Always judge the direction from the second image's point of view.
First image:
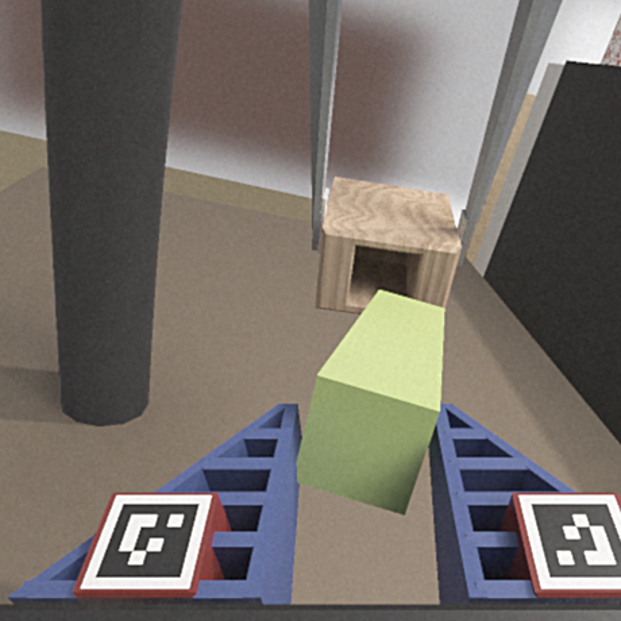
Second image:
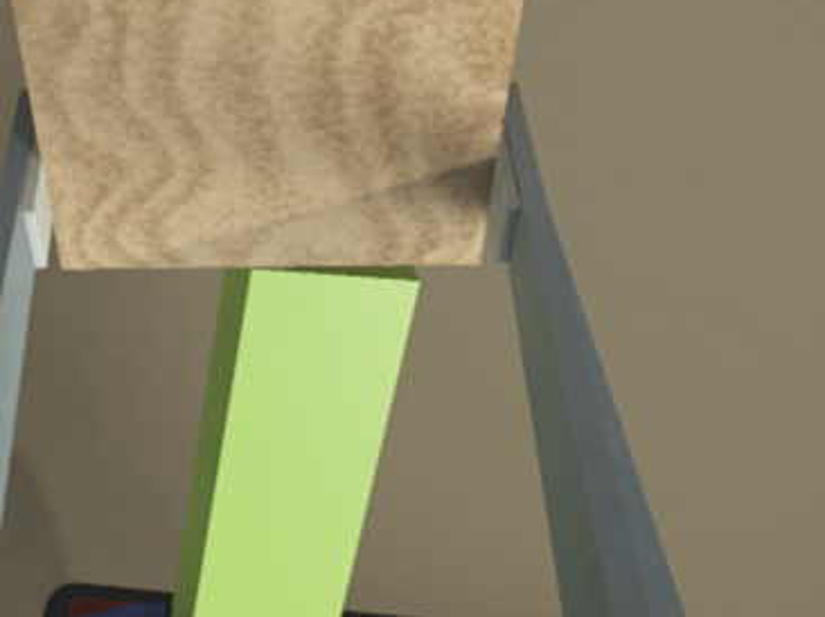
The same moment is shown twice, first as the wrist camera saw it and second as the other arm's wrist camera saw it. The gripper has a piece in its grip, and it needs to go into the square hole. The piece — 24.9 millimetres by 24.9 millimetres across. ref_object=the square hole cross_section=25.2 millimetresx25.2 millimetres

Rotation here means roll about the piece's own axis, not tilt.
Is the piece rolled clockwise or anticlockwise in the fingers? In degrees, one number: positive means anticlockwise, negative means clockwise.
14
